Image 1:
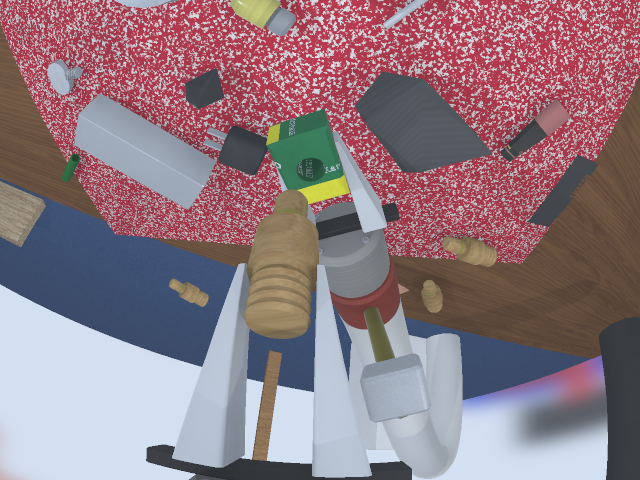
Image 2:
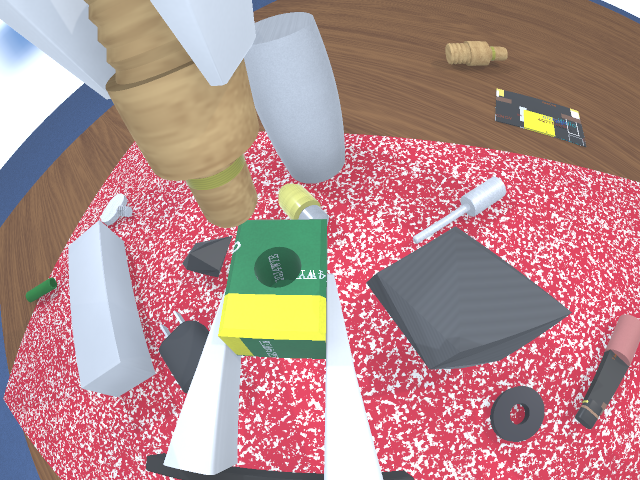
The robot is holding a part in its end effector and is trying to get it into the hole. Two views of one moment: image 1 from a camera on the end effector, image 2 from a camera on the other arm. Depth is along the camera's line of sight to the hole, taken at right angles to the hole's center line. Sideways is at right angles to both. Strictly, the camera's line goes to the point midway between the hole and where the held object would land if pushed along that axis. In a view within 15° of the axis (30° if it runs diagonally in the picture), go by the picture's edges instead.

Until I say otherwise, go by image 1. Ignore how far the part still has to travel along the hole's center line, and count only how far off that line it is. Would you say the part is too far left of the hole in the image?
Yes

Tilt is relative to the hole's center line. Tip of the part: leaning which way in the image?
Right

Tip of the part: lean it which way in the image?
Left
